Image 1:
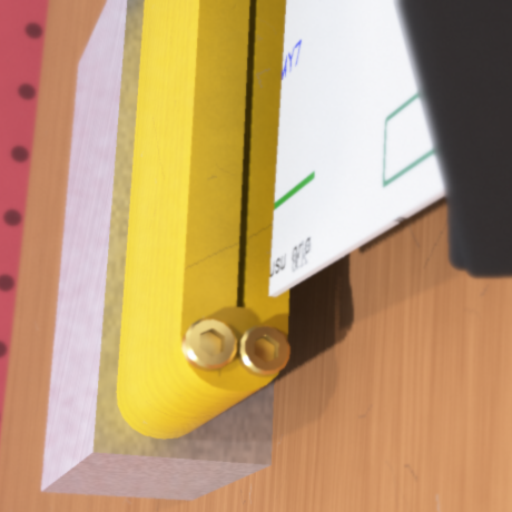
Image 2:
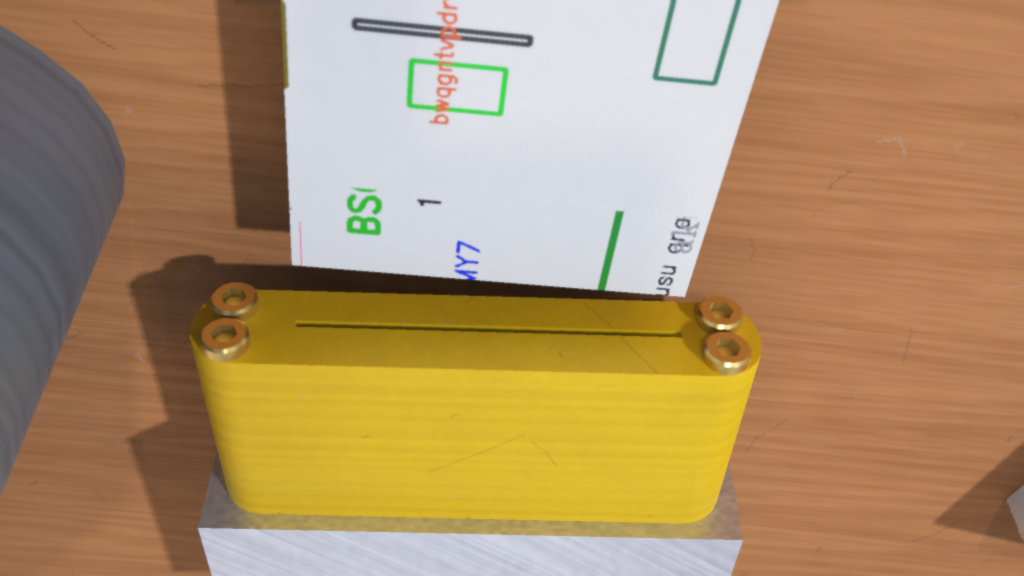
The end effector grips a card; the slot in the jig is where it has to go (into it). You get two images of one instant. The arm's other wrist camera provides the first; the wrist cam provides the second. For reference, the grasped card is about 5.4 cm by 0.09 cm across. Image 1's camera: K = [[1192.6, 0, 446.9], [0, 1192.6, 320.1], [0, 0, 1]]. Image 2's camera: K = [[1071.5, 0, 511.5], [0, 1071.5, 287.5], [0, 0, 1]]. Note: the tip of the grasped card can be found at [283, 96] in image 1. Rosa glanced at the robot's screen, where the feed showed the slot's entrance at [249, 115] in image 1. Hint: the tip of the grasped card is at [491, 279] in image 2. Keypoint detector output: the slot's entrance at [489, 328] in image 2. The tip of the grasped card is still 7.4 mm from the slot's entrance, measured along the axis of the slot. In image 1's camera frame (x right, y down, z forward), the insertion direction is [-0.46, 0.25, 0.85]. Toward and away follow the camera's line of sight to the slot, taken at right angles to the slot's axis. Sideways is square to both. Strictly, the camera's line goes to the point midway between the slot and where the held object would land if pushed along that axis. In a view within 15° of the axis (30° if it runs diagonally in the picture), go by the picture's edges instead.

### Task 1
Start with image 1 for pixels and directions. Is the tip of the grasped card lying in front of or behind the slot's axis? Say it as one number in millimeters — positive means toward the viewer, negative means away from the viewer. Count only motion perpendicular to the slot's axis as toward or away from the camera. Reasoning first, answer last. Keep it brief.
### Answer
Image 1: tip at [283, 96], slot at [249, 115]
Image 2: tip at [491, 279], slot at [489, 328]
Let g be the gap along the axis, d the offset away from image 1's camera, and s the offset to the right in image 1
s ≈ 1.9 mm
In image 1 it looks 4.8 mm out along the axis: 0.51 g + 0.86 d - 0.01 s = 4.8
In image 2 it looks -0.1 mm across the axis (right is positive): -0.85 d + 0.52 s = -0.1
Solving: g = 7.3 mm, d = 1.3 mm
Final answer: -1.3
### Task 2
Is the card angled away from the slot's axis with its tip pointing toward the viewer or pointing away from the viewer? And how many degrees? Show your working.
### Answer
If it were straight, the card would be seen about 32° from end-on
It's seen about 29° from end-on
Its tail end leans 32 - 29 = 3° toward the viewer, so its tip points away from the viewer
Final answer: away, 3 degrees
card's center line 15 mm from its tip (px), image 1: [325, 53]
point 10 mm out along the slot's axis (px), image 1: [273, 84]
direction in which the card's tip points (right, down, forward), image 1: [-0.46, 0.18, 0.87]
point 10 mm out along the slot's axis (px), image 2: [491, 277]
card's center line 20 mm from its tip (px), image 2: [506, 164]
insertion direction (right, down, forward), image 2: [-0.04, 0.72, 0.70]
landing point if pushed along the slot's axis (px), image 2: [489, 317]
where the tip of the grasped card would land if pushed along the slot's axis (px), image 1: [265, 119]
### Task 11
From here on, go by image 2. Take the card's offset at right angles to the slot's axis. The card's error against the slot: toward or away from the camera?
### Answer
Away
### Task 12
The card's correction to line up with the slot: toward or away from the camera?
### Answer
Toward
